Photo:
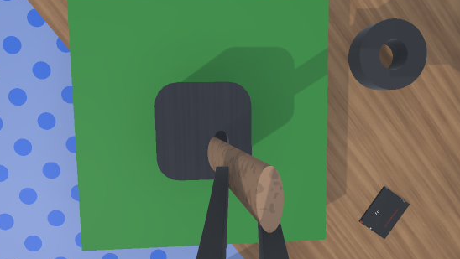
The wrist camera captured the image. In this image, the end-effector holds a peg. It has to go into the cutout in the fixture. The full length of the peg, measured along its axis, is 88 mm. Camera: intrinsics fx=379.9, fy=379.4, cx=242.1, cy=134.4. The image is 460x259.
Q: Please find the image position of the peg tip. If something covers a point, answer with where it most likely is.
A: [214, 153]
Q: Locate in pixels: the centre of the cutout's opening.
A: [221, 147]
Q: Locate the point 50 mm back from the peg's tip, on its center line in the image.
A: [235, 170]
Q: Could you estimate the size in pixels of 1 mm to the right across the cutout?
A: 2.2
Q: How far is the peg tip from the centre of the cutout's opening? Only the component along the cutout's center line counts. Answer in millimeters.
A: Can't tell exactly when looking along the axis: probably 5 to 24 mm. A side view would settle it.
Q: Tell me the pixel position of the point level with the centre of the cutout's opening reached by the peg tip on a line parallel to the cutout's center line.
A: [214, 149]
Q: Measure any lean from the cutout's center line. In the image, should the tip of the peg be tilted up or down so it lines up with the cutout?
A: up
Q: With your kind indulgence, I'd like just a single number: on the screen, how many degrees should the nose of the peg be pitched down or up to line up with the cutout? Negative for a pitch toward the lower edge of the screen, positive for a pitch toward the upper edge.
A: +3°
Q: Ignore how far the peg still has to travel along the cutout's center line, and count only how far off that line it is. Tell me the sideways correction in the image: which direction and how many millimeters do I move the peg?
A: Right, 3 mm
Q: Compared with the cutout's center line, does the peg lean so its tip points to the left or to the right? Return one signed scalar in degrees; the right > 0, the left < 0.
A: -6
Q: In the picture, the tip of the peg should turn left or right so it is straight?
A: right
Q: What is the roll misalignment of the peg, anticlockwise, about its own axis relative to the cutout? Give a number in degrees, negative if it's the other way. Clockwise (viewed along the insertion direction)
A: -1
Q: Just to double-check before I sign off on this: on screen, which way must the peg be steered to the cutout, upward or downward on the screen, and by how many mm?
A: Upward, 1 mm
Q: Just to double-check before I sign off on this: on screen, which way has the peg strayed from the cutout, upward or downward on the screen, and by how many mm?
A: Downward, 1 mm
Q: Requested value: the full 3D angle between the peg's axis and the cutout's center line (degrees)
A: 7°
